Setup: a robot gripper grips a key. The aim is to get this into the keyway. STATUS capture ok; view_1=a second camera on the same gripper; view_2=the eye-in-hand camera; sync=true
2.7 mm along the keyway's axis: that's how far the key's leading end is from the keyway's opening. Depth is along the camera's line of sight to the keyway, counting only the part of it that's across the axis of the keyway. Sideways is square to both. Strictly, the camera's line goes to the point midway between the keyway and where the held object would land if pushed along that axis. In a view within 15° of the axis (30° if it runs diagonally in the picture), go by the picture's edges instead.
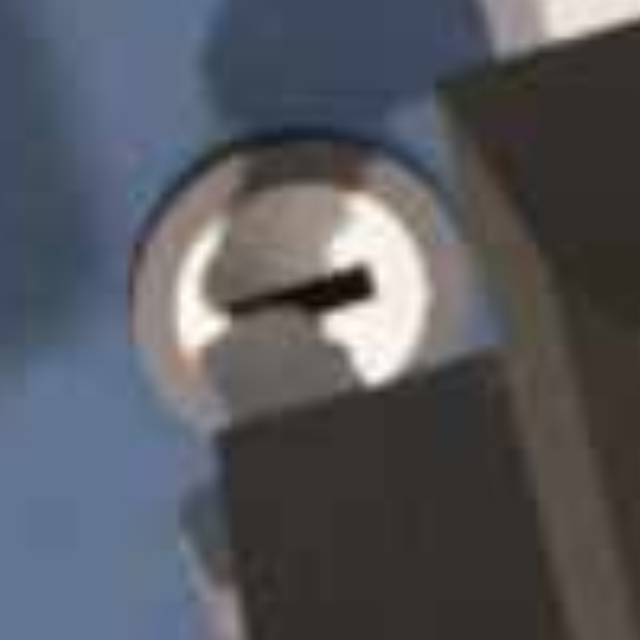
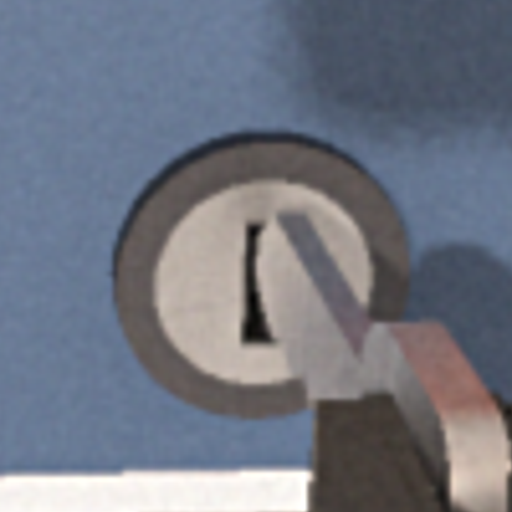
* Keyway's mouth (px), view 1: (301, 302)
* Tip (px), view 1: (257, 331)
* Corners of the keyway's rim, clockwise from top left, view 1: (222, 306), (368, 258), (380, 298), (235, 346)
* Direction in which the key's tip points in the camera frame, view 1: [-0.02, -0.28, 0.96]
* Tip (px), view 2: (273, 255)
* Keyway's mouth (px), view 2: (263, 284)
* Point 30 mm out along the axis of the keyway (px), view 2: (337, 472)
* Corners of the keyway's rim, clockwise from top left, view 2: (245, 221), (285, 220), (280, 345), (240, 346)
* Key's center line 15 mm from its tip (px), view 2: (328, 352)
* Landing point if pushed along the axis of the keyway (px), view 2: (267, 241)
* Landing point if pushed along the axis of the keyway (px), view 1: (251, 316)
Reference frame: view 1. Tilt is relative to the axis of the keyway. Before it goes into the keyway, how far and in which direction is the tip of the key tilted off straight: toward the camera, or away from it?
4° away from the camera
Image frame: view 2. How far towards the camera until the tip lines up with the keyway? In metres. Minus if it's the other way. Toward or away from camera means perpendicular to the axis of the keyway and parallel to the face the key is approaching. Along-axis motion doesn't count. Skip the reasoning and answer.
-0.0027
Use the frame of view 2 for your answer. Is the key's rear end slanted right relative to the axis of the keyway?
Yes
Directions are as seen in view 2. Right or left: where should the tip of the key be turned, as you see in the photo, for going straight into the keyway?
right
